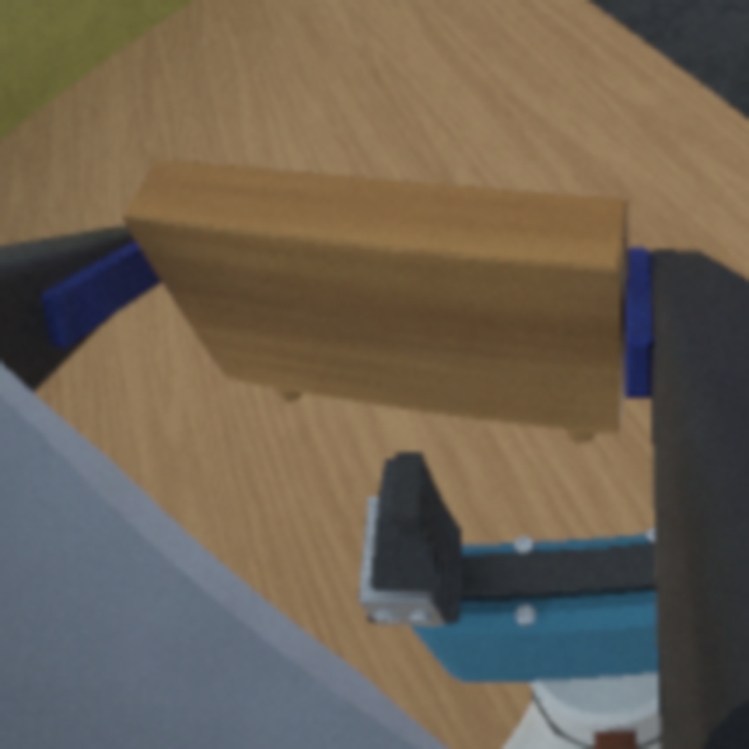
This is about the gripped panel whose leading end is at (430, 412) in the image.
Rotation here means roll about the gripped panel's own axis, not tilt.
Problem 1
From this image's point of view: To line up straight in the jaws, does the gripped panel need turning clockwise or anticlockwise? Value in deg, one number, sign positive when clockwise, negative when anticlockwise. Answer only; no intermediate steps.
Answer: -4
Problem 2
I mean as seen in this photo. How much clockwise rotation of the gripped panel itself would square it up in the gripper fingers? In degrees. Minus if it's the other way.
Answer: -4
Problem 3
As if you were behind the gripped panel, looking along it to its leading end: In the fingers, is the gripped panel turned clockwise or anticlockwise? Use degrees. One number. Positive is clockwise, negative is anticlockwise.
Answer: +4
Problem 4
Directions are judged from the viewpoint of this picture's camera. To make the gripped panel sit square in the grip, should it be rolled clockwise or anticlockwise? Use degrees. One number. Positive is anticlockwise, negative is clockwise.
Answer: +4
